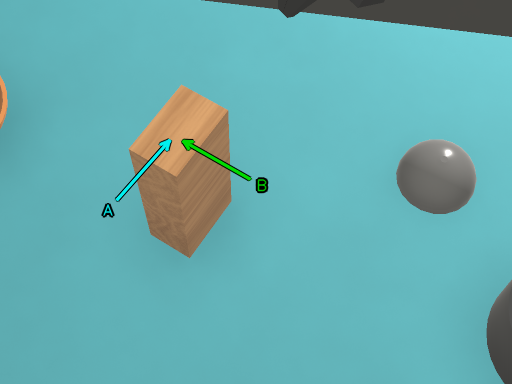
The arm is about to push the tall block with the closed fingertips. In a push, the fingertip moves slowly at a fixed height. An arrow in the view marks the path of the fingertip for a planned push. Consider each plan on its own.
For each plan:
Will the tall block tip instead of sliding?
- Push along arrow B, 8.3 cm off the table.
Yes.
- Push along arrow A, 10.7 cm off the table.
Yes.
